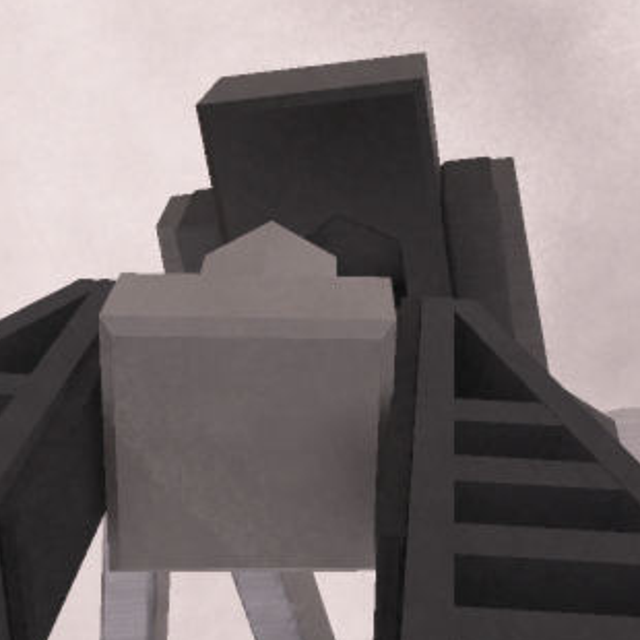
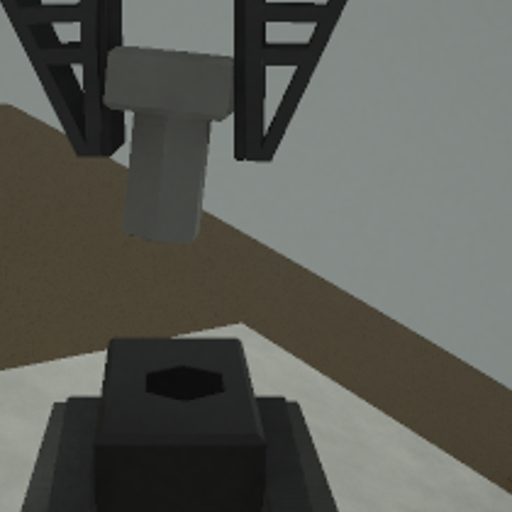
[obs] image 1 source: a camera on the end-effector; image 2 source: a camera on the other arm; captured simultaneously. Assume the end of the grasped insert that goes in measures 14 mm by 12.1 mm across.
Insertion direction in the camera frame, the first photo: [0.03, -0.32, 0.95]
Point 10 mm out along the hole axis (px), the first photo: [339, 313]
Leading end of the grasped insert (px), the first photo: [271, 290]
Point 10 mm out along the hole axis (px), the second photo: [184, 326]
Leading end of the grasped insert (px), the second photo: [161, 233]
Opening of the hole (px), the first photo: [346, 278]
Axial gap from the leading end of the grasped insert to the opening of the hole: 2.4 cm

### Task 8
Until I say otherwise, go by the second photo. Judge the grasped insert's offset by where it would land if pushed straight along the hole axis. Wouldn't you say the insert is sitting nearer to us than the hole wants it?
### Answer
No

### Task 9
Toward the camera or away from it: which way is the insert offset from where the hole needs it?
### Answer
Away

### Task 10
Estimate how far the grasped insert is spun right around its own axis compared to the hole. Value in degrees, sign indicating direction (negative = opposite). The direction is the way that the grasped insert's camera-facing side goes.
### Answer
-10

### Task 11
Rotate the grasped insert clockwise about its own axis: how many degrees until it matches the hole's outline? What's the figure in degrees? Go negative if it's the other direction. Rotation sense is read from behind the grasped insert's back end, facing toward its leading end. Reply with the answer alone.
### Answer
-10
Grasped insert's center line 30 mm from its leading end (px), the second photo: [179, 58]

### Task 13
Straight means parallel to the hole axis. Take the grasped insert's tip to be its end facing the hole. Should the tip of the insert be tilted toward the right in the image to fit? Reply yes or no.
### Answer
yes

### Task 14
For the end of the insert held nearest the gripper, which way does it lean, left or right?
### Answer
right
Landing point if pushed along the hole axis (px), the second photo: [161, 361]
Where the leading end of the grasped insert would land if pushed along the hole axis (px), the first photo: [301, 208]
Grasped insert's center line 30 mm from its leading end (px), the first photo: [248, 449]
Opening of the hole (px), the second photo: [184, 382]

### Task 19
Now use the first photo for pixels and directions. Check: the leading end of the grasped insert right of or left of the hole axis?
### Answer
Left

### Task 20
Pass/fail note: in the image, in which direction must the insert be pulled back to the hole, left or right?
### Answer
Right
